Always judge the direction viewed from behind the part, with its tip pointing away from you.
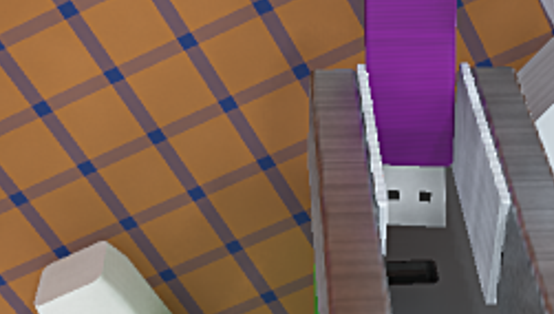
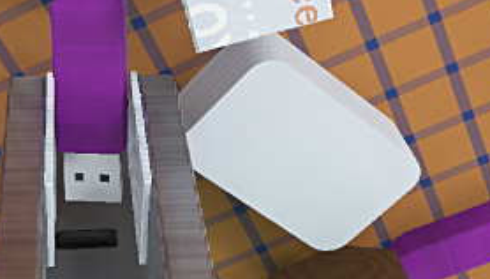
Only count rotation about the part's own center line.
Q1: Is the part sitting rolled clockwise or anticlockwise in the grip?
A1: Clockwise

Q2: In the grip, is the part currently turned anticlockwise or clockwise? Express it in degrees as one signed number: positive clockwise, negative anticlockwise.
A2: +10.7
